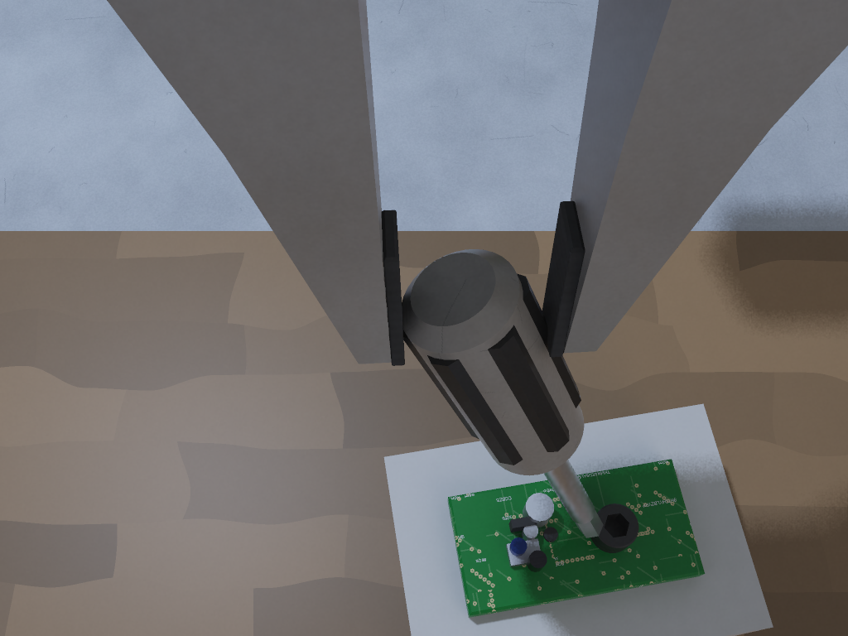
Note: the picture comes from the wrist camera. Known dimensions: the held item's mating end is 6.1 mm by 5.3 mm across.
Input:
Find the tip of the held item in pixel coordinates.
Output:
[591, 527]

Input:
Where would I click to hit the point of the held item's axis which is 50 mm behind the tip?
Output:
[538, 435]

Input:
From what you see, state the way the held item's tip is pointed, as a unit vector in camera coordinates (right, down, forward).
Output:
[0.36, 0.55, 0.75]

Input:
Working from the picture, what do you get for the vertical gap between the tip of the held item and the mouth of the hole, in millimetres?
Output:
4.2 mm

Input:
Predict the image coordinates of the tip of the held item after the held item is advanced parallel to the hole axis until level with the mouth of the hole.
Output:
[588, 530]

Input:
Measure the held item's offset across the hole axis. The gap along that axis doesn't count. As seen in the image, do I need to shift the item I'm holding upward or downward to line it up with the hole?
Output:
upward

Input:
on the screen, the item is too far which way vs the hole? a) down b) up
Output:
a

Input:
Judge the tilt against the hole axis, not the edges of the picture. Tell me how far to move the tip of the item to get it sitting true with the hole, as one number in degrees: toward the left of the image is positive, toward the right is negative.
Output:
21°

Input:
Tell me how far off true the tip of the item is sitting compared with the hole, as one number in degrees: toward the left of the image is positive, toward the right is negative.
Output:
-21°

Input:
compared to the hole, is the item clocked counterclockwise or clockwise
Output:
clockwise

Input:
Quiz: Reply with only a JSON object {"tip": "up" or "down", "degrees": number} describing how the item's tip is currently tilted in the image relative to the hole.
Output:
{"tip": "down", "degrees": 12}

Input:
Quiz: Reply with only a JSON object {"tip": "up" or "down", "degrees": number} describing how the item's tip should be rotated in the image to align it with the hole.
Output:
{"tip": "up", "degrees": 12}

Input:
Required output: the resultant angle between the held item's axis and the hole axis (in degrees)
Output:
24 deg
